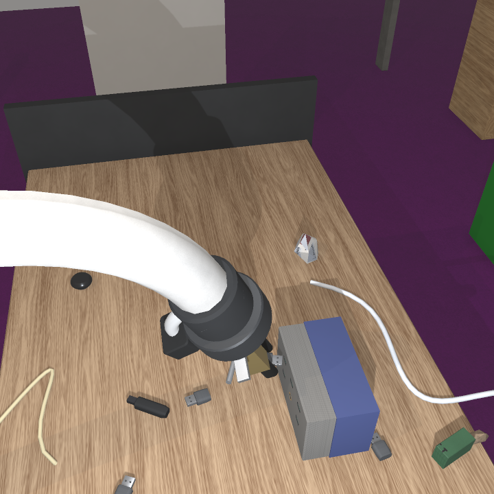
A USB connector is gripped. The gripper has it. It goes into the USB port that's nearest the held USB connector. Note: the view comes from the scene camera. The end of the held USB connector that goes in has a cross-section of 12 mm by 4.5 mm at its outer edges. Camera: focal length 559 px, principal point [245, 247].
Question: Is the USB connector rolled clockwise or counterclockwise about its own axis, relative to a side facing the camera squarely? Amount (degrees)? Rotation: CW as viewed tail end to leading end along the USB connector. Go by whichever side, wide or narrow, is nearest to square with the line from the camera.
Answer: Hard to tell from this view: probably between 14° counterclockwise and 60° counterclockwise. A closer look or another angle would help.

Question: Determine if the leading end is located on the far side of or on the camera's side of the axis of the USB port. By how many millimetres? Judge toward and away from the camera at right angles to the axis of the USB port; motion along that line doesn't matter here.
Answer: Unclear from this view: probably between 4.0 mm to the camera's side and 23.0 mm to the far side. A closer look or another angle would help.

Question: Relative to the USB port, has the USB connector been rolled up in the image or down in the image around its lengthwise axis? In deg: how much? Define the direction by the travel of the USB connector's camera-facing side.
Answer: Unclear from this view: probably between 16° up and 29° down. A closer look or another angle would help.

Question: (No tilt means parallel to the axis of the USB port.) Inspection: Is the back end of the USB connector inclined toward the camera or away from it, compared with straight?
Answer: The back end is inclined 9° away from the camera.

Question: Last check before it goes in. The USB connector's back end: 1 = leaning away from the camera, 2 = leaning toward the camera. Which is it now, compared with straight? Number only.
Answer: 1

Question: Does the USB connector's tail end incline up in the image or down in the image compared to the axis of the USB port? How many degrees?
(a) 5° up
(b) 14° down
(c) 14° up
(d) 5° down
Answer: c

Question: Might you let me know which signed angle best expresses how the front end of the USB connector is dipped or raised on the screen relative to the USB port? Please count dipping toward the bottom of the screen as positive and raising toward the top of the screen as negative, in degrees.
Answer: +14°

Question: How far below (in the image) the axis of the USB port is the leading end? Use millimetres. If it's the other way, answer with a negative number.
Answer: 0.2

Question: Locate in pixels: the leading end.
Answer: [282, 361]

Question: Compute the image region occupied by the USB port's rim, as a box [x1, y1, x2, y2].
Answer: [283, 354, 286, 366]

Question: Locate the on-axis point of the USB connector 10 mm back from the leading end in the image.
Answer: [273, 360]

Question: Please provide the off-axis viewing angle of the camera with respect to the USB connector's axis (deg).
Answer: 89°

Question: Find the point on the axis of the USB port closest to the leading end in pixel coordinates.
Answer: [282, 360]

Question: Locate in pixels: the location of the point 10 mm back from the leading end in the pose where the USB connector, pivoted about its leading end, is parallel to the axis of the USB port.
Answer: [274, 362]

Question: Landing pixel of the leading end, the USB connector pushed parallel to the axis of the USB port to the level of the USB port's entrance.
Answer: [284, 360]
